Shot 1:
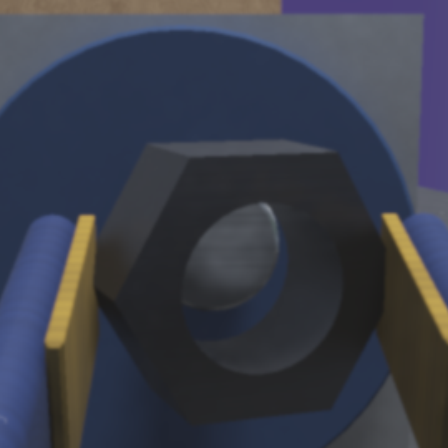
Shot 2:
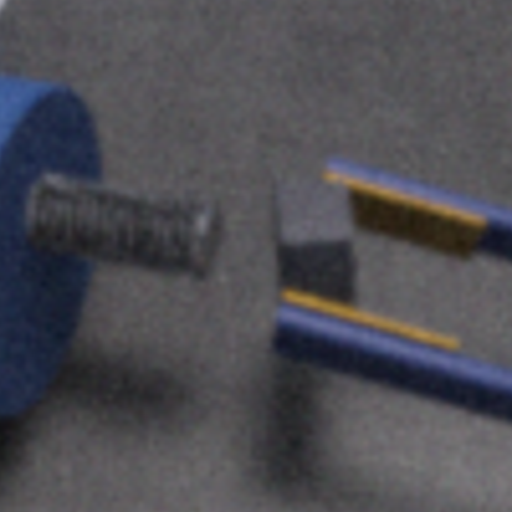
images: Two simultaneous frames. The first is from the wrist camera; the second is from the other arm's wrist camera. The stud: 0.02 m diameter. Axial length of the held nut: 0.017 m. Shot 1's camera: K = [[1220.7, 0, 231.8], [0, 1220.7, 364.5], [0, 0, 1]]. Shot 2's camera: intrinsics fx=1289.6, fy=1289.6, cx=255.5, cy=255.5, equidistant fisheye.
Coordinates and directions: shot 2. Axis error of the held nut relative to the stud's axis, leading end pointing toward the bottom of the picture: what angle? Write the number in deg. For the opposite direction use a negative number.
14.0
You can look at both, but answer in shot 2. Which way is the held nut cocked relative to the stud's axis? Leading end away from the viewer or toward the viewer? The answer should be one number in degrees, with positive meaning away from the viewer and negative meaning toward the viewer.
-13.0
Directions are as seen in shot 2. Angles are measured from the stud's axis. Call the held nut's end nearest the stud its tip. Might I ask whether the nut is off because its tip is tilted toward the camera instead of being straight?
Yes
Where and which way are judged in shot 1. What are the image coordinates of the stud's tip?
(213, 246)
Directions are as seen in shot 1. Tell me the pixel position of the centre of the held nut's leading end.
(215, 264)
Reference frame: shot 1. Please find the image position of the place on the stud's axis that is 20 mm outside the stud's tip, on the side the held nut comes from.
(215, 268)
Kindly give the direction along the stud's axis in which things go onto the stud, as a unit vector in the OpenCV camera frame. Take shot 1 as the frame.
[-0.03, -0.24, 0.97]
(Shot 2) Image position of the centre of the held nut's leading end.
(277, 255)
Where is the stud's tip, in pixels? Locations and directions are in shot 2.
(211, 243)
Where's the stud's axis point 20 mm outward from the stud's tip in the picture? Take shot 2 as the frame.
(291, 258)
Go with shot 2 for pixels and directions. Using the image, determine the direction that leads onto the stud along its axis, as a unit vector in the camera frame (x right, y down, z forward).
[-0.96, -0.18, 0.21]
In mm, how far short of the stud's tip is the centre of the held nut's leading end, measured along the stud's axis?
16.7 mm
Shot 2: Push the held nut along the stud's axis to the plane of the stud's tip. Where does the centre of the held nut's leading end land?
(211, 243)
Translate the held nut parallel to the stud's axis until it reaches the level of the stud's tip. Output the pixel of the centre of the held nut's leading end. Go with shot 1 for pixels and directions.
(213, 246)
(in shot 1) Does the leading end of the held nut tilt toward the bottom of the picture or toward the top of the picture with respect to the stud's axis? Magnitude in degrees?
1.6° up
